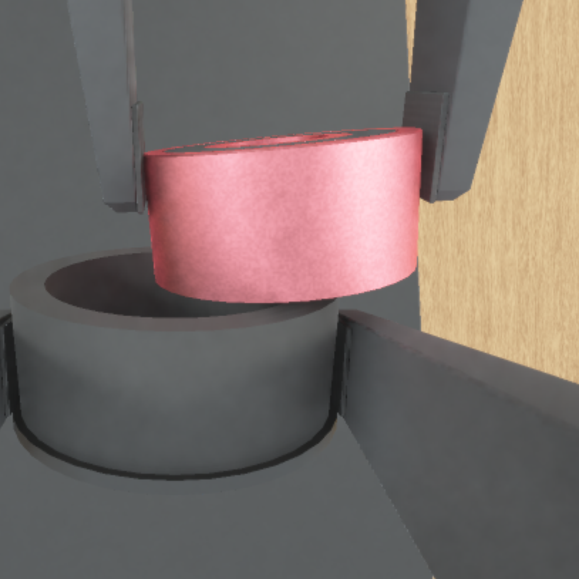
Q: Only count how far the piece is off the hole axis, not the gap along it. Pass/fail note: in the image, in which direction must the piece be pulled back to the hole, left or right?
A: Left
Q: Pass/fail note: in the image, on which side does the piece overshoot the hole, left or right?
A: Right
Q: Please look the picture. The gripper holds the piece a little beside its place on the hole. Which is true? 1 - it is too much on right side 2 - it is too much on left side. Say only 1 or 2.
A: 1
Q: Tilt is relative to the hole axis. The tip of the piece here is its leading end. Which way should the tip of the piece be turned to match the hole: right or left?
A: Left
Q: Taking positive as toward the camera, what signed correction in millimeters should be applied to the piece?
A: +2 mm
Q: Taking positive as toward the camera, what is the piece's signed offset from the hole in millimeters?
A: -2 mm
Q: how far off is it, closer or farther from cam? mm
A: farther, 2 mm
